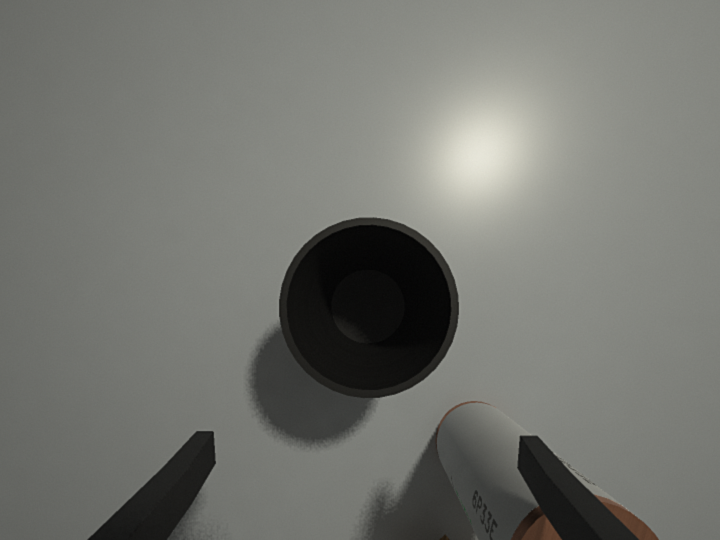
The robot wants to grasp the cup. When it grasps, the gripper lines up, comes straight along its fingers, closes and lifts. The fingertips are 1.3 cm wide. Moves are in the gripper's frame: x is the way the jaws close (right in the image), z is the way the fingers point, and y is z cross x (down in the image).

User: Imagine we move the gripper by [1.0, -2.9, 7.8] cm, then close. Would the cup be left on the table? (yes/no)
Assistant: no

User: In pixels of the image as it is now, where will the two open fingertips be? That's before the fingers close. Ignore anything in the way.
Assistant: [284, 310] and [484, 311]

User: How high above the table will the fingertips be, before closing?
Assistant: 5.8 cm

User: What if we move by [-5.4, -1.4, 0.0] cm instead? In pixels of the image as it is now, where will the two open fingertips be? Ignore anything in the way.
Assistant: [62, 409] and [366, 413]

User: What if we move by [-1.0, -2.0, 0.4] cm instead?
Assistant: [187, 391] and [488, 395]

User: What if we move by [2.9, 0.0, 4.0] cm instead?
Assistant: [311, 394] and [548, 397]

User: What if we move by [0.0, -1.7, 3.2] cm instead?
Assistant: [241, 367] and [492, 370]

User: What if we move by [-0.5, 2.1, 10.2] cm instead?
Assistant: [272, 377] and [444, 379]

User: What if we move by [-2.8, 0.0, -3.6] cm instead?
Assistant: [56, 530] and [463, 537]

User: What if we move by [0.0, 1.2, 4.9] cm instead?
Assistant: [255, 408] and [477, 411]

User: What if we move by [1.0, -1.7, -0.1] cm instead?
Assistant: [239, 405] and [551, 409]
